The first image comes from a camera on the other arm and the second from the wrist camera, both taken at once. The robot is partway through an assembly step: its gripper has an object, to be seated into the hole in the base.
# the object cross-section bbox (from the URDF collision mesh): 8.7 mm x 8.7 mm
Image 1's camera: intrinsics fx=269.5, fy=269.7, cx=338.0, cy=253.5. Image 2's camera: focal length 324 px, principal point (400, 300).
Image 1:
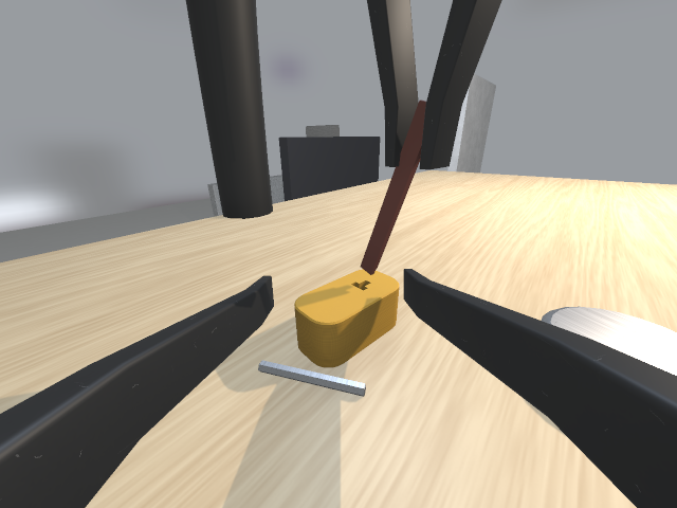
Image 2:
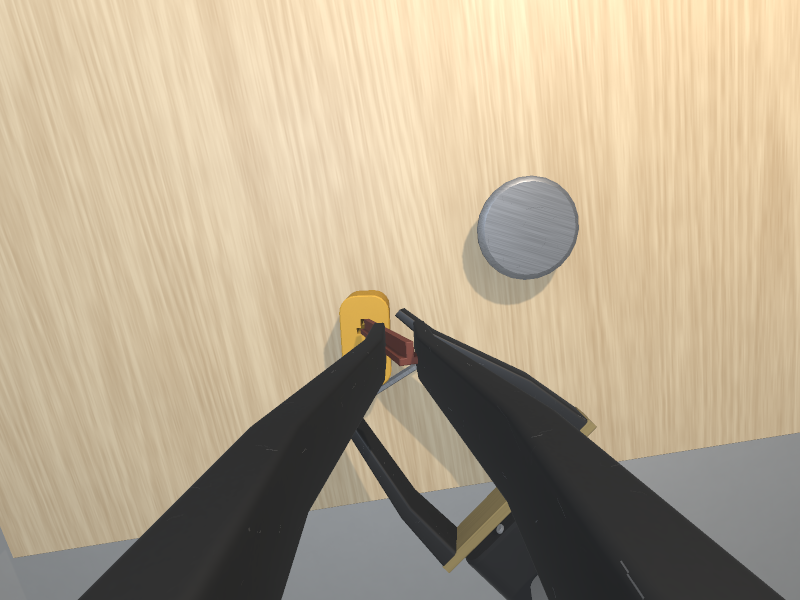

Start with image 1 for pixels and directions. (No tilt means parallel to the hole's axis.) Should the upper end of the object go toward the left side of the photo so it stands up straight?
Yes
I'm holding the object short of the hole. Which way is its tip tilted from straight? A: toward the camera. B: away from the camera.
B
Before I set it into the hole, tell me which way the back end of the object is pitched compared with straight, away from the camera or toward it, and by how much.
Toward the camera by 7°
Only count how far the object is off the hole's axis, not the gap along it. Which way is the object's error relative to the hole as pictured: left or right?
Right
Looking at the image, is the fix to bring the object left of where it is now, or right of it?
The fix is to bring it left.
